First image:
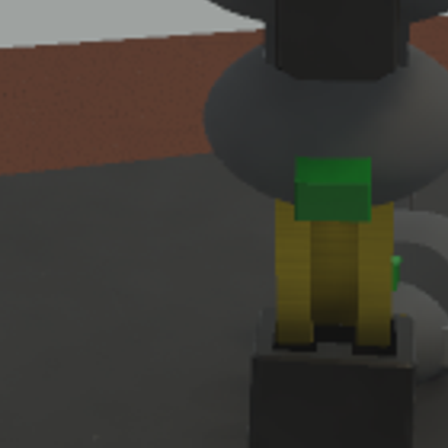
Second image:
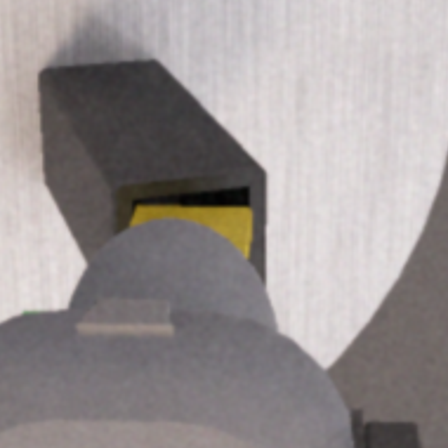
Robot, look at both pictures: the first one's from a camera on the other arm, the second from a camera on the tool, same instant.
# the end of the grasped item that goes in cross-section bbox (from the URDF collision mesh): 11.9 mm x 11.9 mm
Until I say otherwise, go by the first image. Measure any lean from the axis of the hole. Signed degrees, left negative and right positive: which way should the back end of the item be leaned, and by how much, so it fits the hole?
+2°
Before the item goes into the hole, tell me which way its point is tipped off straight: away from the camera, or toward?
Away
